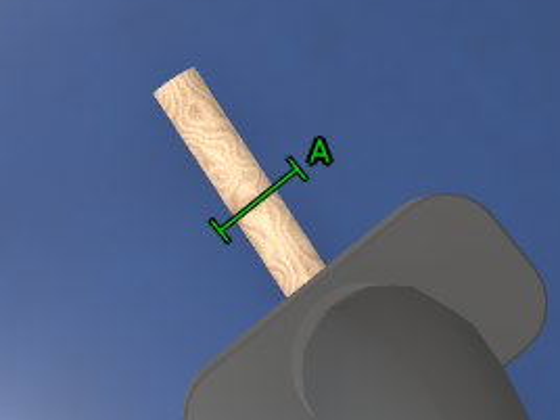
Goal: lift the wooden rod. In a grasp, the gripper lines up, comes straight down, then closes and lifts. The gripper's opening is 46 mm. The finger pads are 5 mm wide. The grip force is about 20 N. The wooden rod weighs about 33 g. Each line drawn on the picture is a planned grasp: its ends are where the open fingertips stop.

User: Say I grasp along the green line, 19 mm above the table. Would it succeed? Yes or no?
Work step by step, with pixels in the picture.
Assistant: Open fingertips: (219, 231) and (297, 168)
Way in: clear.
The fingers overlap it by 4 mm from their tips.
They meet a corner or a slope.
That's too steep for friction to hold.
Answer: No
